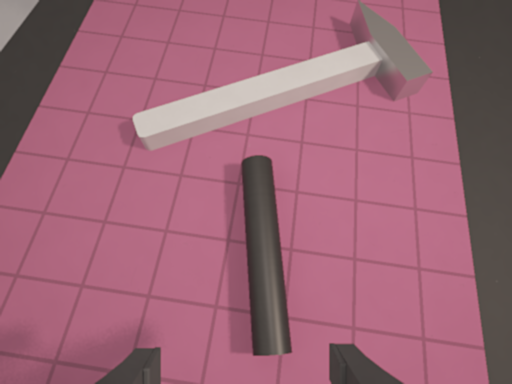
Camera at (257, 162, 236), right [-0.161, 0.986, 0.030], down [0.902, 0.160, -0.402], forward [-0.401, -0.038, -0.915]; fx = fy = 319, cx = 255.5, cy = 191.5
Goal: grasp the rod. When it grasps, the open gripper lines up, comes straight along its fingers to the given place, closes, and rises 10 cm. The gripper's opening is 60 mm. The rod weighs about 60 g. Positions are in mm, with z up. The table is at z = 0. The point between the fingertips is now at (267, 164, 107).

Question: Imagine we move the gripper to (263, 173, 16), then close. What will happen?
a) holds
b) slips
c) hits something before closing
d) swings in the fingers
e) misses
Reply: a

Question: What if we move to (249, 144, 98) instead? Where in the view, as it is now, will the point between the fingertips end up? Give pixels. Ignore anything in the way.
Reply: (204, 302)

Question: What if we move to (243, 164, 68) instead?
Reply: (254, 302)

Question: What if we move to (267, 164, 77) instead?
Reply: (245, 356)
